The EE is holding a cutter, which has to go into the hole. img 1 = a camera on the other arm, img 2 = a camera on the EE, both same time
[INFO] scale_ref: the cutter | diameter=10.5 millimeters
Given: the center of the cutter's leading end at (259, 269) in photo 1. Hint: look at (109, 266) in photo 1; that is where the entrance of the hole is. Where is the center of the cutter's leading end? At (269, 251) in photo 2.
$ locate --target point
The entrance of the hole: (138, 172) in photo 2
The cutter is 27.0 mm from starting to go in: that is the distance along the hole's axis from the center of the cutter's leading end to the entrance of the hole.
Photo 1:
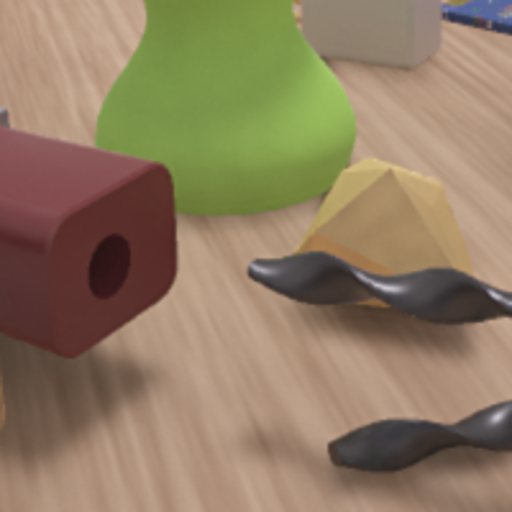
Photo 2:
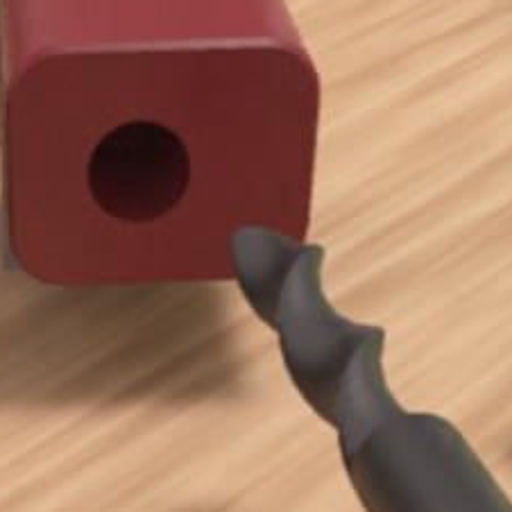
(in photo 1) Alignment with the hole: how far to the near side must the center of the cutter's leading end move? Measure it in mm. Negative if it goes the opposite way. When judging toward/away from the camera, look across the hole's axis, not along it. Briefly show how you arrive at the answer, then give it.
Photo 1: leading end at (259, 269), hole at (109, 266)
Photo 2: leading end at (269, 251), hole at (138, 172)
Let g be the gap along the axis, d the offset away from photo 1's camera, and s the offset downward in photo 1
s ≈ -7.7 mm
In photo 1 it looks 28.3 mm out along the axis: 0.81 g + 0.59 d + 0.01 s = 28.3
In photo 2 it looks 13.4 mm across the axis (right is positive): 0.71 d - 0.71 s = 13.4
Solving: g = 26.9 mm, d = 11.2 mm
So: 11.2
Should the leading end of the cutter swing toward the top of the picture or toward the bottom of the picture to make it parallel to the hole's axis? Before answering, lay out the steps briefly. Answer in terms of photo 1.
Leading end at (259, 269)
30 mm back along its center line: (399, 289)
If it were straight, that would be at (395, 307)
The difference has a component of 18.9 px toward the top of the picture
At about 5.43 px/mm, that's 18.9 / 5.43 = 3.5 mm
Its tail end leans asin(3.5 / 30) = 7° that way, so its leading end points toward the bottom of the picture
So: Up
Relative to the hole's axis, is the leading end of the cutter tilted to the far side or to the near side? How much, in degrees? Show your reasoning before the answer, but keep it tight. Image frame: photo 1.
If it were straight, the cutter would be seen about 60° from end-on
It's seen about 61° from end-on
Its tail end leans 61 - 60 = 1° to the far side, so its leading end points to the near side
So: 1 degree to the near side
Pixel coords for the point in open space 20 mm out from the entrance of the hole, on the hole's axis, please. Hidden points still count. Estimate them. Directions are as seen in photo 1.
(190, 291)
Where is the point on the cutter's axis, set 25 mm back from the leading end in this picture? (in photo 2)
(318, 326)
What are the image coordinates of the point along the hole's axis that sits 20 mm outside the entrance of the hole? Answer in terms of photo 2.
(150, 234)
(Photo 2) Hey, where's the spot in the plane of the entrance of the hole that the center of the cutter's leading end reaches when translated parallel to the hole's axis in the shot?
(242, 166)
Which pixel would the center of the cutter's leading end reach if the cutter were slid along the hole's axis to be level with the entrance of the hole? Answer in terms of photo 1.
(150, 239)
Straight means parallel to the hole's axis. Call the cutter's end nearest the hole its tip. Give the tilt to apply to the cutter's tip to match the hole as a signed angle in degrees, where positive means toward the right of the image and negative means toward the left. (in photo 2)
+5°
